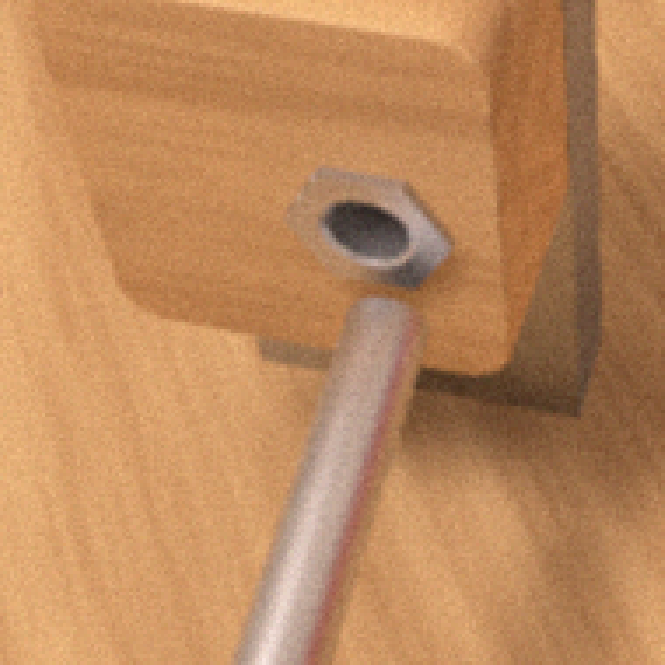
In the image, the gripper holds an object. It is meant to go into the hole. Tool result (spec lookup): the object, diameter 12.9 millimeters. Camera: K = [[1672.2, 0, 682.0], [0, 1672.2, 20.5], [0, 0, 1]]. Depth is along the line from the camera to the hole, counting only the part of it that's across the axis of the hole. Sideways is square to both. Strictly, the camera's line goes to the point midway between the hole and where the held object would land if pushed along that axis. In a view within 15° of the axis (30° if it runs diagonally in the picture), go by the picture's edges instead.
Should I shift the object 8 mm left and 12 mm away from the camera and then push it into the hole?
No. That move goes the wrong way. Swing the object's tail end 4° left and 3° towards the camera, pivoting on its leading end. Shift the object 8 mm left and 12 mm towards the camera. Then slide it straight in.
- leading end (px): (389, 321)
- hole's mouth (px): (366, 234)
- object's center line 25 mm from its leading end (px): (342, 469)
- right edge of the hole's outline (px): (408, 250)
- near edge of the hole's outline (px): (377, 209)
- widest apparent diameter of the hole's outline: 90 px
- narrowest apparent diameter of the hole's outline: 53 px
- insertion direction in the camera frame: [0.19, -0.66, 0.72]
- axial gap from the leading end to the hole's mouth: 5 mm
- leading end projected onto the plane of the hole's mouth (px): (398, 298)
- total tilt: 5°
